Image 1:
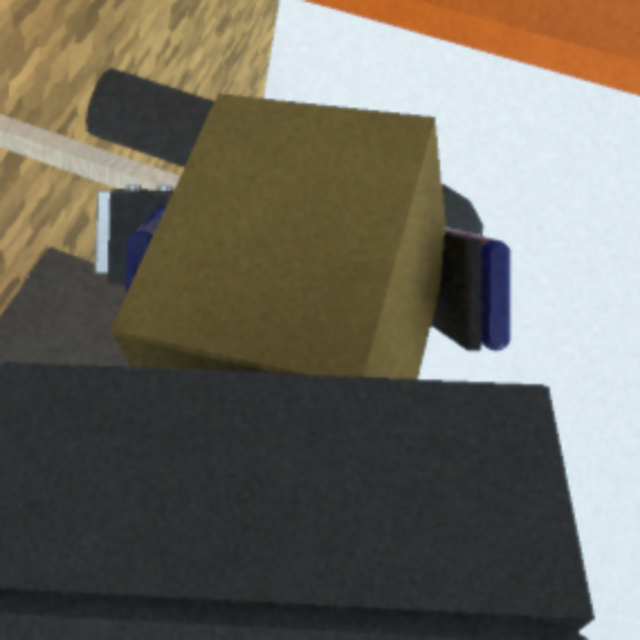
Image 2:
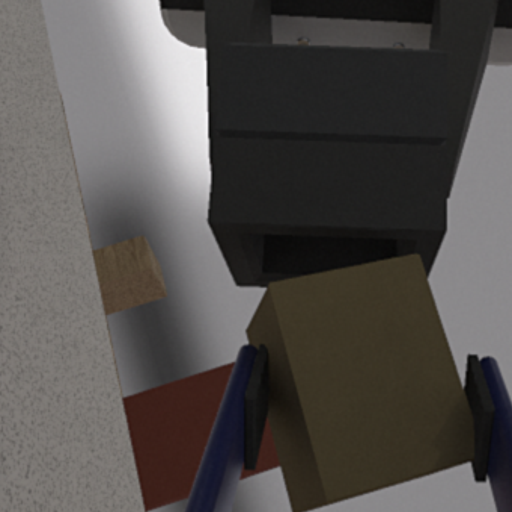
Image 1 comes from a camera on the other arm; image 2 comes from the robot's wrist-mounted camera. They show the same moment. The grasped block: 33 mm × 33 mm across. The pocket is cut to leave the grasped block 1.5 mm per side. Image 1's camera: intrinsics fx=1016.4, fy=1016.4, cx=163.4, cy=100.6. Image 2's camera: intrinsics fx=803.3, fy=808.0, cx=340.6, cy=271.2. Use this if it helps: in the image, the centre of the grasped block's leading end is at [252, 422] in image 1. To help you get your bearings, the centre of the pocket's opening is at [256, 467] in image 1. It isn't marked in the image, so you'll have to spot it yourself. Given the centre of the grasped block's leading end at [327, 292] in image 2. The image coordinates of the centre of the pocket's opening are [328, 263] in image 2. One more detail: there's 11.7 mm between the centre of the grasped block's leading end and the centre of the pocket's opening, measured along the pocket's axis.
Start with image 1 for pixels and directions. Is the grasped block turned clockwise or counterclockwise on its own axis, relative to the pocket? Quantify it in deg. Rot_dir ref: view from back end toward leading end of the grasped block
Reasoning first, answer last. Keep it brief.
Across its leading end, its midline runs from [145, 395] to [371, 452]
Matched to the pocket, that would run from [141, 381] to [370, 464]
So it's rolled about 15° clockwise
Answer: 15° clockwise
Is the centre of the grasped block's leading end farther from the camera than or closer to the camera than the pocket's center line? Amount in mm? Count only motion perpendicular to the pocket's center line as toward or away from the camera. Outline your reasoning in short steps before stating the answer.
Leading end at [252, 422], pocket at [256, 467]
Gap along the axis ≈ 11.7 mm
Pushed straight in, it lands at [253, 512]
Its miss has a component of 45.1 px farther from the camera
Scale that way ≈ 2.82 px/mm
Offset = 45.1 / 2.82 = 16.0 mm
Answer: 16.0 mm farther
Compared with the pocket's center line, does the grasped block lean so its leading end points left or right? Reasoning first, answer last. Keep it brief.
Leading end at [252, 422]
30 mm back along its center line: [314, 240]
If it were straight, that would be at [252, 230]
The difference has a component of 62.1 px right
At about 6.65 px/mm, that's 62.1 / 6.65 = 9.3 mm
Its back end leans asin(9.3 / 30) = 18° that way, so its leading end points left
Answer: left
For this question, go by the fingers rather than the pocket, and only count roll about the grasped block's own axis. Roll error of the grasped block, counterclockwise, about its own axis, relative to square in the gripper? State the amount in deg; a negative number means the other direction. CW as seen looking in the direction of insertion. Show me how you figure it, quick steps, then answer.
Across its leading end, its midline runs from [145, 395] to [371, 452]
Square in the fingers, that would run from [141, 381] to [370, 465]
So it's rolled about 15° clockwise
Answer: -15
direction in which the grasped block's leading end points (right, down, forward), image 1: [-0.36, 0.73, -0.59]
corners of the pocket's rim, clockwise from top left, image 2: [247, 236], [407, 242], [396, 285], [261, 280]
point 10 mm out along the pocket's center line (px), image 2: [326, 302]
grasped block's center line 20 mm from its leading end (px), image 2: [352, 379]
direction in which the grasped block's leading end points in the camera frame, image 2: [-0.28, -0.92, 0.27]
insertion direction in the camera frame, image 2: [0.04, -0.96, 0.28]
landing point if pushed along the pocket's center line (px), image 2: [329, 242]
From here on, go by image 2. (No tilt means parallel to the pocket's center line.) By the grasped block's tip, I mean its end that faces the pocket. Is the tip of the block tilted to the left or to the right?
The tip is tilted to the left.
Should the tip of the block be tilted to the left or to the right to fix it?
The tip should be tilted to the right.
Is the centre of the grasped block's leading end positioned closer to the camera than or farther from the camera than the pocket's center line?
closer
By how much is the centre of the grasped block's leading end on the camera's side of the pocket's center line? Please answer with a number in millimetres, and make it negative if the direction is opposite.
+16.0
